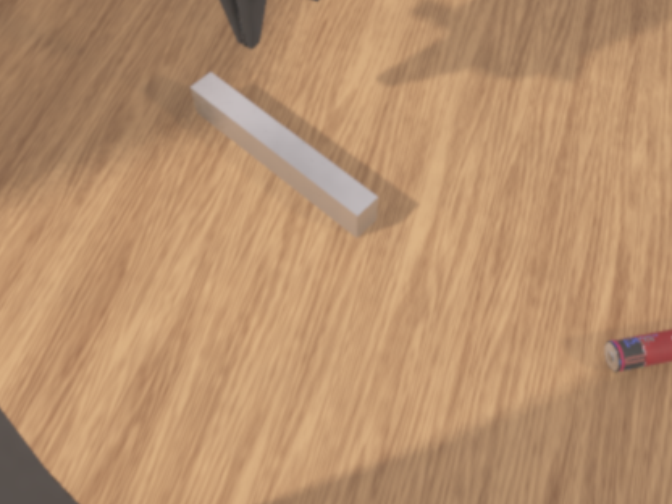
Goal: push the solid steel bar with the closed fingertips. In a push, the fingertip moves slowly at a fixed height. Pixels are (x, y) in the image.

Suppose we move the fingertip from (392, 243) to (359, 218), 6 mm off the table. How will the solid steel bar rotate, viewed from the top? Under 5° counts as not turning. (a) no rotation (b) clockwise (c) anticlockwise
a
